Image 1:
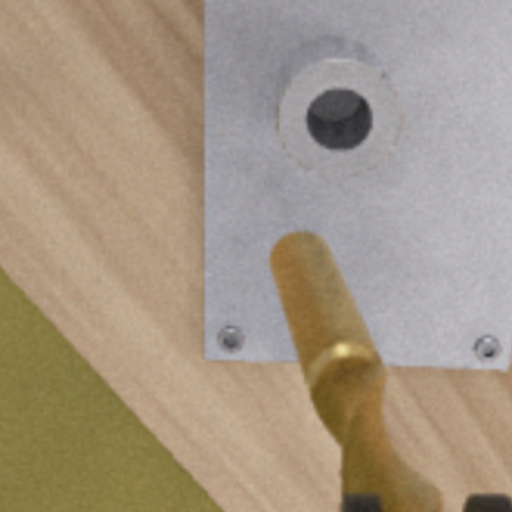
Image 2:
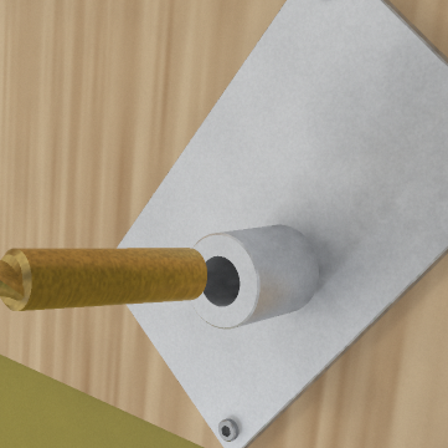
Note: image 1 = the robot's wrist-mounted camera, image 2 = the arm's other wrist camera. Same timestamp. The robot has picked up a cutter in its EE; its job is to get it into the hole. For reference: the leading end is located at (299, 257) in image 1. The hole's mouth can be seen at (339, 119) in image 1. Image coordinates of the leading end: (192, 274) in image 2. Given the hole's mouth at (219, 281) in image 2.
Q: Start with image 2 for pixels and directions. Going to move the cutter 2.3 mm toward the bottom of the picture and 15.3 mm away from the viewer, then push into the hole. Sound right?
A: Not yet. Swing the cutter's tail end 6.2° toward the bottom of the picture and 4.0° toward the viewer, pivoting on its leading end. Then make that move, and push it straight in.
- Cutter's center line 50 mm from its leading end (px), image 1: (375, 455)
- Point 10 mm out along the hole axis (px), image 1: (343, 136)
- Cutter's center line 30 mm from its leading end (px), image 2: (44, 278)
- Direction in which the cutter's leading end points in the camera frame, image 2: [0.72, -0.02, 0.69]
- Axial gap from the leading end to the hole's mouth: 24.7 mm
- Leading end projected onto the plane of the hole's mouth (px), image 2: (276, 258)
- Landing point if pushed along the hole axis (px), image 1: (296, 200)
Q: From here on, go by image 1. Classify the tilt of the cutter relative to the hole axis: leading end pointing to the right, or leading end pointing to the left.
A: Left
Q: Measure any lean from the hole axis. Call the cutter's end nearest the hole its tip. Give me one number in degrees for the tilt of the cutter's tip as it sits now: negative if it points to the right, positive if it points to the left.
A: +7.3°
